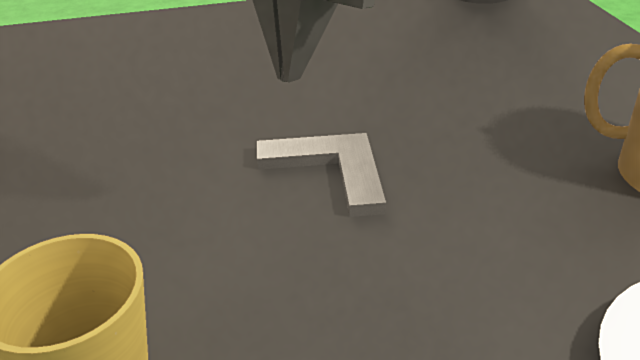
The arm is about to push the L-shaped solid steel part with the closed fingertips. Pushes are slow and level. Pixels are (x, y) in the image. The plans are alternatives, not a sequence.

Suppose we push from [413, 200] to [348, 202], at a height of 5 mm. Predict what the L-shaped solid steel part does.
It slides, and turns clockwise by about 25° (seen from above).

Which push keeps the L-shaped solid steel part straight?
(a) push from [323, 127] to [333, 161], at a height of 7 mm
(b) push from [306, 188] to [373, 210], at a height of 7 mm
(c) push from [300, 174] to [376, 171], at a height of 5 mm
(a)

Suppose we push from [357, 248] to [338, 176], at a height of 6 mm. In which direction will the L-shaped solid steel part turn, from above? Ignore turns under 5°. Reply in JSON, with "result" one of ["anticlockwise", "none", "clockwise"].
{"result": "none"}
